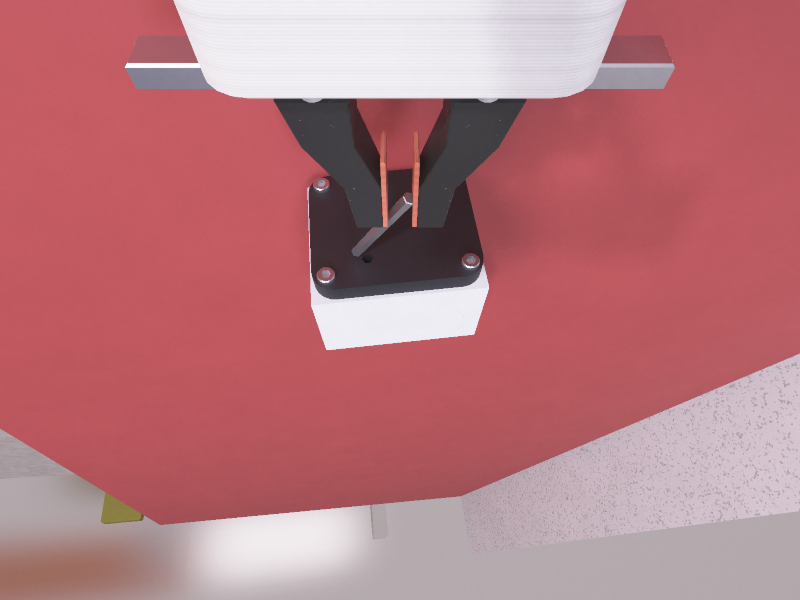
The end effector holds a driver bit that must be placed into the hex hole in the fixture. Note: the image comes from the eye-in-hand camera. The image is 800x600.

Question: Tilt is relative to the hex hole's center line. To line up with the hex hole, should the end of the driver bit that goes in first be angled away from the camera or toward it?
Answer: toward
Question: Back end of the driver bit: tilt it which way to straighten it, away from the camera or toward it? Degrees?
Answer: Away from the camera, 18°
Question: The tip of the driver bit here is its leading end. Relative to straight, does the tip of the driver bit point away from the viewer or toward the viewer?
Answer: away
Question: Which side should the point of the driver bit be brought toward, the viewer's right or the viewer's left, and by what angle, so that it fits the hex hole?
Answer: The viewer's right, 20°
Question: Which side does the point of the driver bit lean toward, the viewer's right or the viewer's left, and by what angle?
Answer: The viewer's left, 20°
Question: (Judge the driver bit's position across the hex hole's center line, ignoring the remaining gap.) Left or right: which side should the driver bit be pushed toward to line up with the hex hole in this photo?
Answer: right
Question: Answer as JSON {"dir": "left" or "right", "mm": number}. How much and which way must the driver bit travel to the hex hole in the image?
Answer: {"dir": "right", "mm": 4}
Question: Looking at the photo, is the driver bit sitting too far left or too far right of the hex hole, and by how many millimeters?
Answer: Too far left, 4 mm
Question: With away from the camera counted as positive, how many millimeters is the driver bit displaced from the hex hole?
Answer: 1 mm
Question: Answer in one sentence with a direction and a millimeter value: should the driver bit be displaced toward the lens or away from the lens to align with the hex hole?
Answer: It should be displaced 1 mm toward the lens.
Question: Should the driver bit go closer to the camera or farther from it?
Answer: Closer
